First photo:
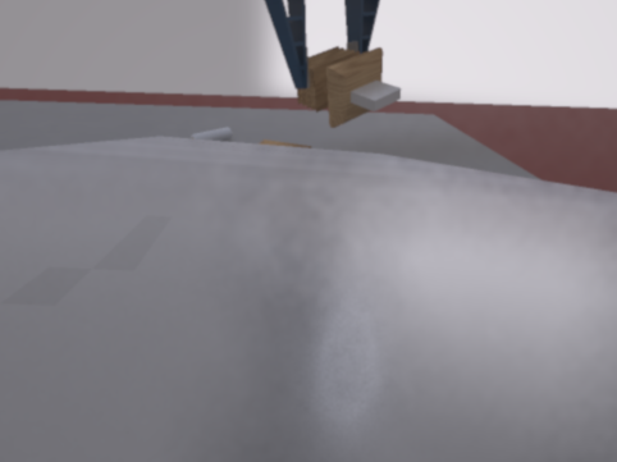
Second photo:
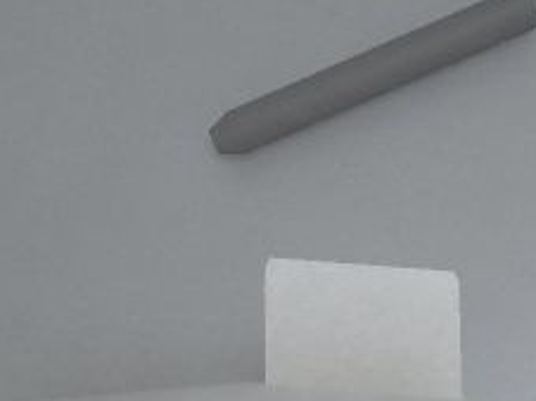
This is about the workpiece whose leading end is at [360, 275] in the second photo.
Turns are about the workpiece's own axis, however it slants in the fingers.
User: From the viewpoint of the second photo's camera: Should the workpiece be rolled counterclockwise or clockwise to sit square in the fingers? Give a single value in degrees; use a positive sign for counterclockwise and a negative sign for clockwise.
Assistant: 11

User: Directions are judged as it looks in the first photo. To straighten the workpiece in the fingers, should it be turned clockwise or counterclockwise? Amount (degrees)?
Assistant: 11° clockwise

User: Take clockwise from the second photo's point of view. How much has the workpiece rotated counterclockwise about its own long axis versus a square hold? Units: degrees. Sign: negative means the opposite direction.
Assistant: -11
